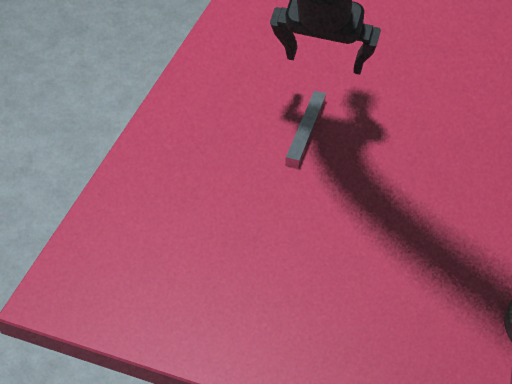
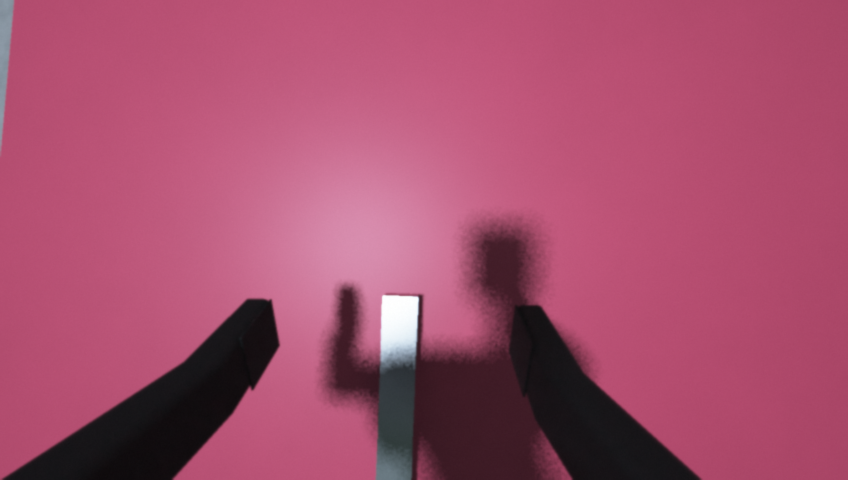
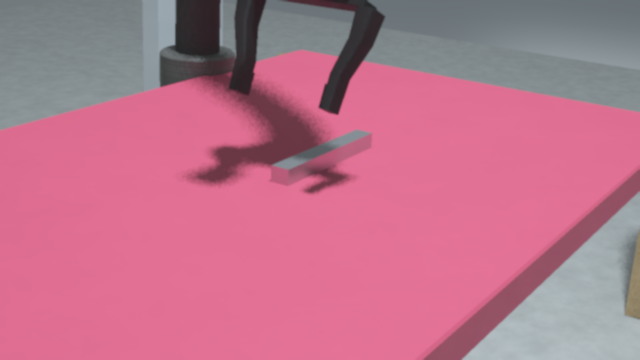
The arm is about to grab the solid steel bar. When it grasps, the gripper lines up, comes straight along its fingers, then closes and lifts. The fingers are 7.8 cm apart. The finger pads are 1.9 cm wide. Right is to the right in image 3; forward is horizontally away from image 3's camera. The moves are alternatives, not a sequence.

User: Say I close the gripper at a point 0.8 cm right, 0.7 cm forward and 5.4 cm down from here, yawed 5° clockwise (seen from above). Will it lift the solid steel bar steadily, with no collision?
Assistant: Yes

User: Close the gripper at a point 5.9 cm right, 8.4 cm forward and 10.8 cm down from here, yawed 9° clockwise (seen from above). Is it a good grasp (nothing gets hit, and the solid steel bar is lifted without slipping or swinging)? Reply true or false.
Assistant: false

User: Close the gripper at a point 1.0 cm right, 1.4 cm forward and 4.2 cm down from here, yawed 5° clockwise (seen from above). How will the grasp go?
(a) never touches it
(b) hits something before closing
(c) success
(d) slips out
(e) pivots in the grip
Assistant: a

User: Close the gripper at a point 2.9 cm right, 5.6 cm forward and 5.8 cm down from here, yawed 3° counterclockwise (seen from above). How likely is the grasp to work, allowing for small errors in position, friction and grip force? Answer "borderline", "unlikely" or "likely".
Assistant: likely

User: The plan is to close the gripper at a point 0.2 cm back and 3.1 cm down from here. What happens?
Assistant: The fingers miss it, and close on air.

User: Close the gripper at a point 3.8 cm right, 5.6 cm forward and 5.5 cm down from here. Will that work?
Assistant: Yes

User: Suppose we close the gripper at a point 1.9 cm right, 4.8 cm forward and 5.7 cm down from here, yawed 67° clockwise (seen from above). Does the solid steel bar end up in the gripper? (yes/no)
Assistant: no

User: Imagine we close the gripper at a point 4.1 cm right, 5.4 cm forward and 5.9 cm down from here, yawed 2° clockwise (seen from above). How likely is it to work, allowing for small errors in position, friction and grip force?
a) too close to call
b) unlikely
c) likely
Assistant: c
